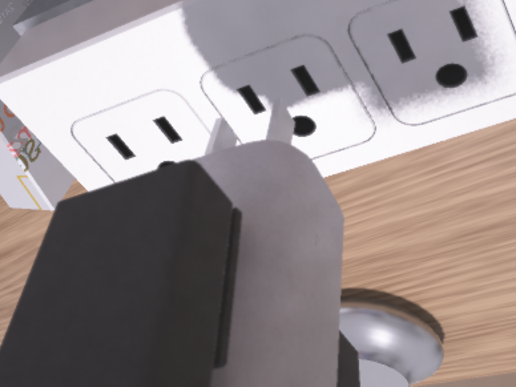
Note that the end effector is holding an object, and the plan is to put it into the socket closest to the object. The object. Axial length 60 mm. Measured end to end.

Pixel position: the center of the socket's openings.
[289, 107]
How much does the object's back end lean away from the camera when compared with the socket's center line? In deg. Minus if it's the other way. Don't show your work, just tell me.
-3
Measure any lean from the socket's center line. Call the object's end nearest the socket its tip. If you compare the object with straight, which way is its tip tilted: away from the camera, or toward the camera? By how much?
Away from the camera, 3 degrees
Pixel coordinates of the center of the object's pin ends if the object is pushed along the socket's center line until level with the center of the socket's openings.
[272, 103]
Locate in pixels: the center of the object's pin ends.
[267, 138]
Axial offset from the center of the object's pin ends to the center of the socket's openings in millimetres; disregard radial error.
10.3 mm
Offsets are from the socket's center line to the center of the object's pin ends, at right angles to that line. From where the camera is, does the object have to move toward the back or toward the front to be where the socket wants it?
back
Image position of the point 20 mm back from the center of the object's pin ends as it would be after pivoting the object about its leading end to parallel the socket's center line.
[255, 223]
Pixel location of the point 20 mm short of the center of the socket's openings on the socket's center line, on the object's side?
[282, 180]
